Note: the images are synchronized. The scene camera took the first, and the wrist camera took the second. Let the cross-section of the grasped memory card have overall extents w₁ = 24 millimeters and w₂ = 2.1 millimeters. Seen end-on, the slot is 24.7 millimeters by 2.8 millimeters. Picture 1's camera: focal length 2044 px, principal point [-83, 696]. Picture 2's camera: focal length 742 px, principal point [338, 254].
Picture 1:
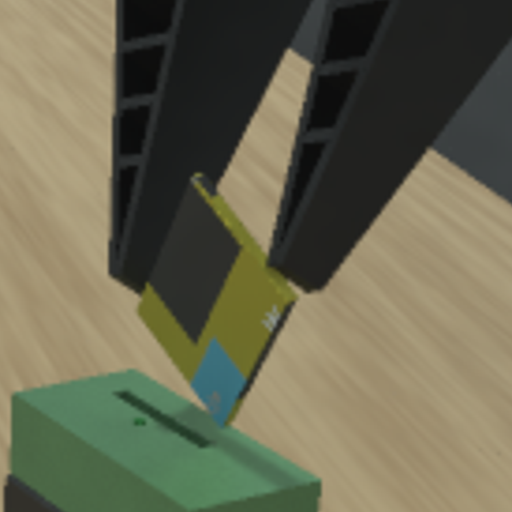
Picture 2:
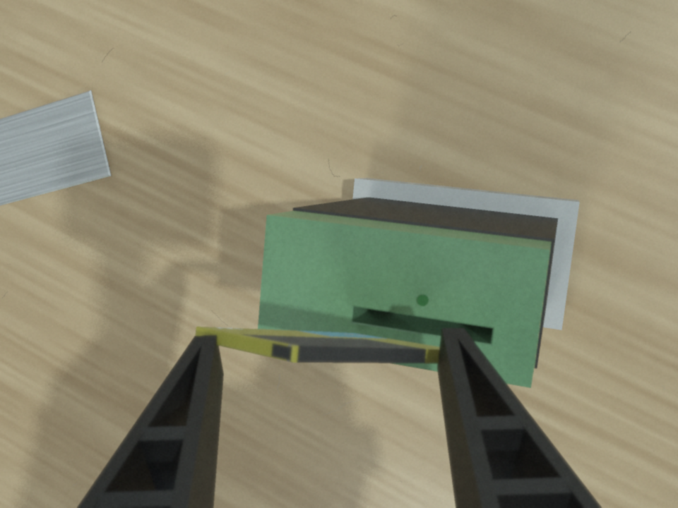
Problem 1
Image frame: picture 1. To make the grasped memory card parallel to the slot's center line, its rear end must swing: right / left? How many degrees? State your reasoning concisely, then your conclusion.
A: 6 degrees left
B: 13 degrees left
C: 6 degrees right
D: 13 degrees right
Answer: Leading end at [182, 367]
30 mm back along its center line: [240, 244]
If it were straight, that would be at [198, 175]
The difference has a component of 46.5 px right
At about 6.94 px/mm, that's 46.5 / 6.94 = 6.7 mm
Its rear end leans asin(6.7 / 30) = 13° that way, so its leading end points left
=> B

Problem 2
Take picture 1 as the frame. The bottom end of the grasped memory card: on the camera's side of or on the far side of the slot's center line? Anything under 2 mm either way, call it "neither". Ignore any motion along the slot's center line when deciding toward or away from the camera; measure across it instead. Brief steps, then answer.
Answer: Picture 1: leading end at [182, 367], slot at [163, 417]
Picture 2: leading end at [402, 347], slot at [420, 325]
Let g be the gap along the axis, d the offset away from picture 1's camera, and s the offset to the right in picture 1
s ≈ 2.5 mm
In picture 1 it looks 7.8 mm out along the axis: 0.93 g + 0.38 d = 7.8
In picture 2 it looks 0.4 mm across the axis (right is positive): 1.0 d - 0.01 s = 0.4
Solving: g = 8.2 mm, d = 0.4 mm
=> neither

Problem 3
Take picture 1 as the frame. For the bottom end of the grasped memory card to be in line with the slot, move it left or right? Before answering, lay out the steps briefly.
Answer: Leading end at [182, 367], slot at [163, 417]
Gap along the axis ≈ 8.3 mm
Pushed straight in, it lands at [178, 417]
Its miss has a component of 15.7 px right
Scale that way ≈ 6.39 px/mm
Offset = 15.7 / 6.39 = 2.5 mm
=> Left

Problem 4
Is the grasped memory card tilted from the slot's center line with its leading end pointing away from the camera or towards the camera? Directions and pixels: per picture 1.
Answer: Away

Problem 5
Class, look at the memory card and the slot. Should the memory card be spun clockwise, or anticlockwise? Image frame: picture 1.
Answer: clockwise

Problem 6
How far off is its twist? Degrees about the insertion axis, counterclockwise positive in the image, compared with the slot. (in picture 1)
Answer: +6
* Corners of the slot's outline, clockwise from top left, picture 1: [112, 392], [127, 389], [216, 444], [201, 447]
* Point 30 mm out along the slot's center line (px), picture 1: [177, 230]
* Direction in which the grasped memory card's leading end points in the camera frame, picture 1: [-0.16, 0.44, 0.88]
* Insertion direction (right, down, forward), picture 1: [-0.01, 0.86, 0.50]
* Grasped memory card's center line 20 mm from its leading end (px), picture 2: [307, 344]
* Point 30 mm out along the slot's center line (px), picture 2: [378, 369]
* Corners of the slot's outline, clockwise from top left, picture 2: [353, 306], [492, 328], [490, 344], [351, 322]
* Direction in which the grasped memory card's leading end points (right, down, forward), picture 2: [0.75, 0.10, 0.65]
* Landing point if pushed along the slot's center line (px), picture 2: [412, 336]
